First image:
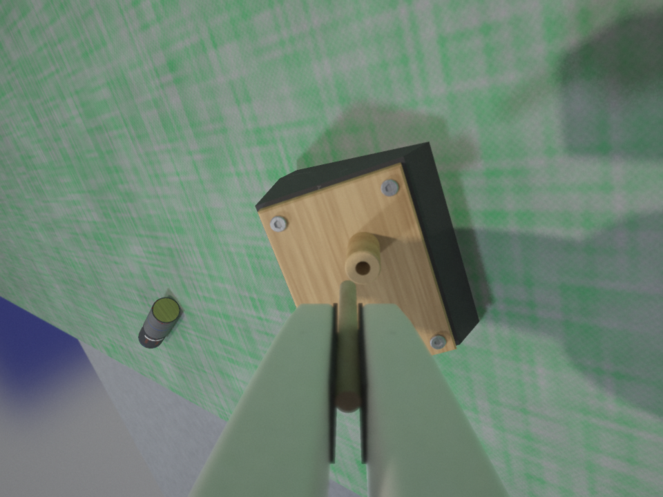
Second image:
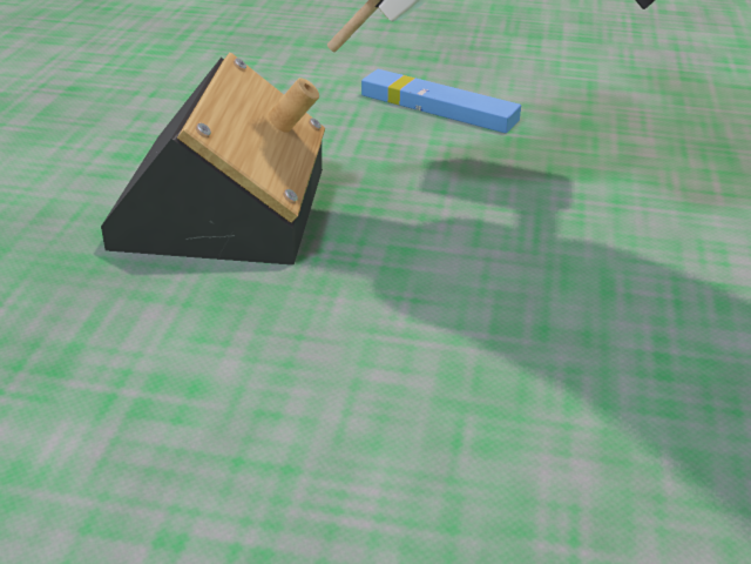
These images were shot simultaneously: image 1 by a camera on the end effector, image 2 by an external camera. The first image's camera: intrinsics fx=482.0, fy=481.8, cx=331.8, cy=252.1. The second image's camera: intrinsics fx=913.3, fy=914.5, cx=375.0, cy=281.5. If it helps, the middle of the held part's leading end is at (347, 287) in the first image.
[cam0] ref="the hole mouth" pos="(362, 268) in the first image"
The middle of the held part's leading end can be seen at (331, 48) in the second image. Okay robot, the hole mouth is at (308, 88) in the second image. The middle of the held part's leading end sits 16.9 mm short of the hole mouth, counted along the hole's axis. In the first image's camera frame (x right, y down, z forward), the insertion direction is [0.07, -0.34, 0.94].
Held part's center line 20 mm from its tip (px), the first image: (347, 323)
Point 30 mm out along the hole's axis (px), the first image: (361, 316)
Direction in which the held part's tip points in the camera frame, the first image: [0.03, -0.32, 0.95]
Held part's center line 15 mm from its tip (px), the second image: (359, 19)
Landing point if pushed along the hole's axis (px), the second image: (303, 80)
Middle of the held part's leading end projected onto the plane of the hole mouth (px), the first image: (350, 264)

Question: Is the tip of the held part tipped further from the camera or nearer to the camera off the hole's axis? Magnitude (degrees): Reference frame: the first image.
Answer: 1° further

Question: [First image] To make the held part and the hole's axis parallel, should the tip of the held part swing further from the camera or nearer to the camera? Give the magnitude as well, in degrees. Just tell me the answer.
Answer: 1° nearer

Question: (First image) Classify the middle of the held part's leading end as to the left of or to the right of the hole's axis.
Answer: Left

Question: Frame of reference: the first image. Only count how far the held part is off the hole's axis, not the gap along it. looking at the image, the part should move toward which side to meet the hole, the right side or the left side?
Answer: the right side

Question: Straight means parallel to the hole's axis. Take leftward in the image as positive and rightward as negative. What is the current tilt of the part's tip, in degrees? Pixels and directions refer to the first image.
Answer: 2°

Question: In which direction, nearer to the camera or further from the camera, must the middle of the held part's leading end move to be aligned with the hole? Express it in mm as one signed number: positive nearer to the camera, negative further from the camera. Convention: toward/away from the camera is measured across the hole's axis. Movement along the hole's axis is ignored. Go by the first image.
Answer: -1

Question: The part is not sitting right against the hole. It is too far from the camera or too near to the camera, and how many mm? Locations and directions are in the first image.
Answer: Too near to the camera, by 1 mm.

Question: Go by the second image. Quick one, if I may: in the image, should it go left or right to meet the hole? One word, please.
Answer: right

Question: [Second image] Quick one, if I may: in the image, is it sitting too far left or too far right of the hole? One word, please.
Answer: left
